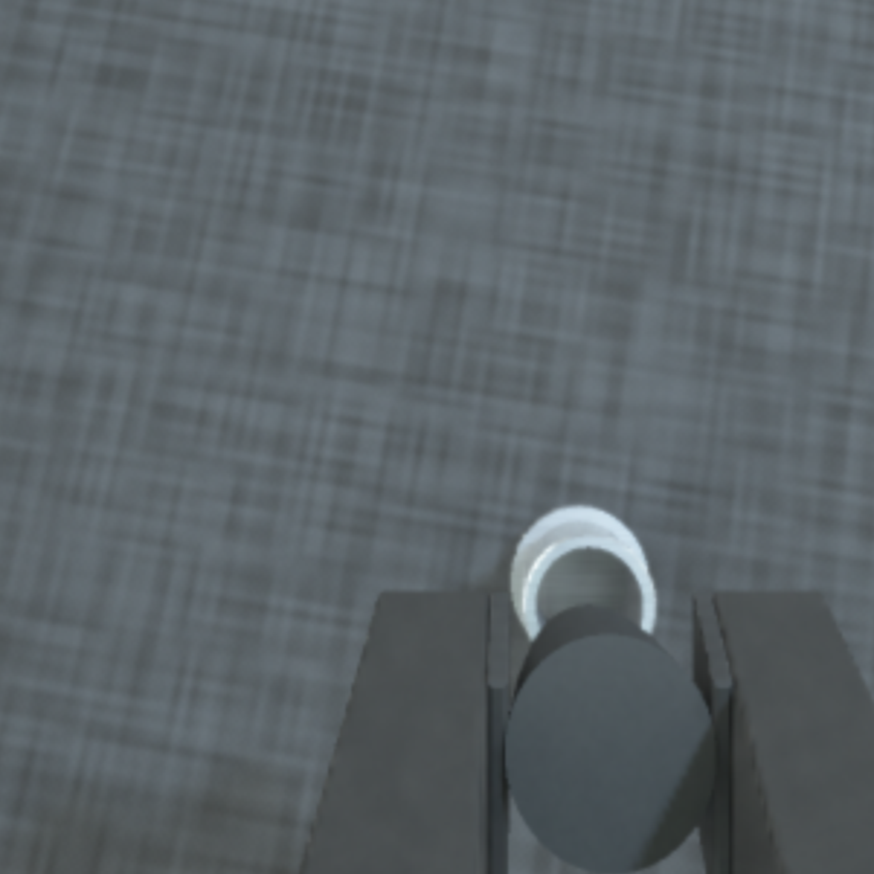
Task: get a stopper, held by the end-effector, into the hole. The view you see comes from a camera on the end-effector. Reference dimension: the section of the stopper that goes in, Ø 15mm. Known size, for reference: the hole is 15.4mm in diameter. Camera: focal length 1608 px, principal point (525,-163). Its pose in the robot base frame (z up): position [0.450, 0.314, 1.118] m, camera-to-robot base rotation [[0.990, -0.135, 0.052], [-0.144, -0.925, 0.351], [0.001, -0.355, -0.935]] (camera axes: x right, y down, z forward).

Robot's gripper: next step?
Move the stopper 3 mm to the right. Then slide it straight in.

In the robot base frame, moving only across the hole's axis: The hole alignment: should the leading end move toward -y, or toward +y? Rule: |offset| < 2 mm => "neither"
neither

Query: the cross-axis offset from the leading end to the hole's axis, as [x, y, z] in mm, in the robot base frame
[2.8, 0.0, 0.0]

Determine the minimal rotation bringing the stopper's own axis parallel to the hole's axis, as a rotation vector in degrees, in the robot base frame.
[0, 0, 0]

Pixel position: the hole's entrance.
(589,605)

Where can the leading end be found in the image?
(589,676)

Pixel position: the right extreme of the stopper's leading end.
(655,676)

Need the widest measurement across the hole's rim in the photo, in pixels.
120 px

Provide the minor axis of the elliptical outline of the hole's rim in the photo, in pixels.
108 px

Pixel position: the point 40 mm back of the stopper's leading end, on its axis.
(609,747)

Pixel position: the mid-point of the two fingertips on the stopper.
(600,696)

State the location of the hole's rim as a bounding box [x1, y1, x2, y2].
[535, 547, 643, 665]

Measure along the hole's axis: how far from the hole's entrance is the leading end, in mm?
Can't tell exactly when looking along the axis: probably 69 to 95 mm. A look from the side would help.

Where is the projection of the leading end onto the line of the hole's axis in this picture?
(617,672)

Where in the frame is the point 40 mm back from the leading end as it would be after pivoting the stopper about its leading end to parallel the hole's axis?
(609,747)

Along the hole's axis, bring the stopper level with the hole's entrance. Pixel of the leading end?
(570,608)
